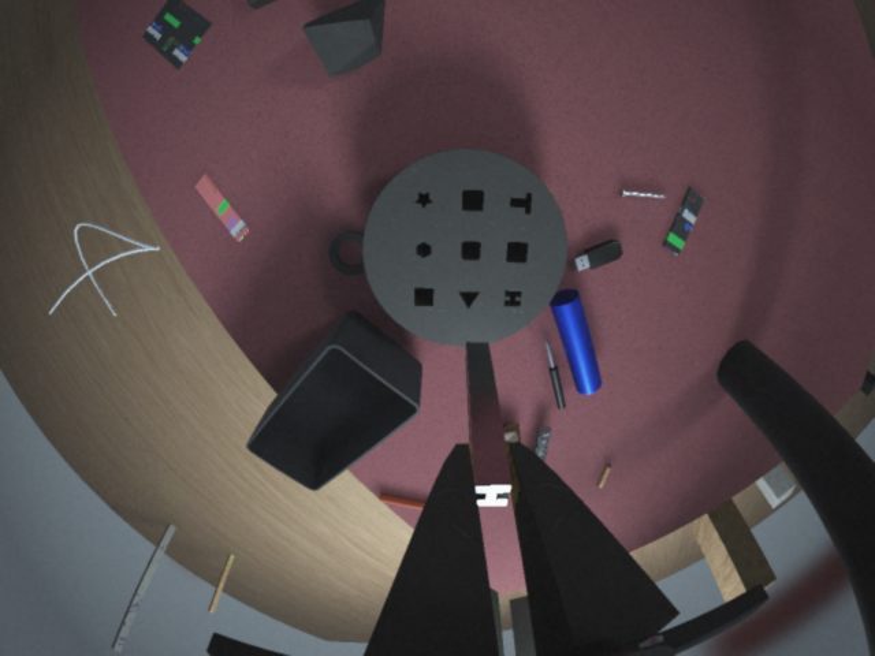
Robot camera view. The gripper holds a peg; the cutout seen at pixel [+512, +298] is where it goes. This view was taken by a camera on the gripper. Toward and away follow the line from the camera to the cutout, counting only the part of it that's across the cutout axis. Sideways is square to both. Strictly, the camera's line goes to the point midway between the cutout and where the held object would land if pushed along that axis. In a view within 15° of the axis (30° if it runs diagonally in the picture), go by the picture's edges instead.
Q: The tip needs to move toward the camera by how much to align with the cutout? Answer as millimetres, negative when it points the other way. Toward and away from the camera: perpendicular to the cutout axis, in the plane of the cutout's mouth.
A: -15.1

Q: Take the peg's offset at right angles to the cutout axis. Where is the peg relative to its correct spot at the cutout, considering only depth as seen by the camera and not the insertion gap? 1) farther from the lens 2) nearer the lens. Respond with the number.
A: 2

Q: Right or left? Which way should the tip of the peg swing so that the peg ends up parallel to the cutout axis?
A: left

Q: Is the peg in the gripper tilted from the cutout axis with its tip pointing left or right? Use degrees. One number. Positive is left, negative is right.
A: -2

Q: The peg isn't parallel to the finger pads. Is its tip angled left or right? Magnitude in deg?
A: right, 2°

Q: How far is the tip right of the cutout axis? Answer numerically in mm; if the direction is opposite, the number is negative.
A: -31.7

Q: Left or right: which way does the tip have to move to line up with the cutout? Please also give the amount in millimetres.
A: right, 31.7 mm

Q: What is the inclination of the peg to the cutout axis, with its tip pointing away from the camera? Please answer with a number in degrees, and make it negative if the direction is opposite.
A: 1

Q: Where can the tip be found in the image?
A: (476, 351)

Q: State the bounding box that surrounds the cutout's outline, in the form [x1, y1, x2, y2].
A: [504, 290, 521, 306]

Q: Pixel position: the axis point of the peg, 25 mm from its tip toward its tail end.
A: (479, 379)

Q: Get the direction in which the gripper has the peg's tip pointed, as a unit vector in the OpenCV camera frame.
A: [0.04, -0.45, 0.89]

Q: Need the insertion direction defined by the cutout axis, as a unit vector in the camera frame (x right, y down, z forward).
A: [0.00, -0.45, 0.89]

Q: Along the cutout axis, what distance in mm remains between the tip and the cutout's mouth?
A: 79.6 mm

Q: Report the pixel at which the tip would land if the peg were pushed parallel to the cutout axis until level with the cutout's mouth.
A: (465, 295)
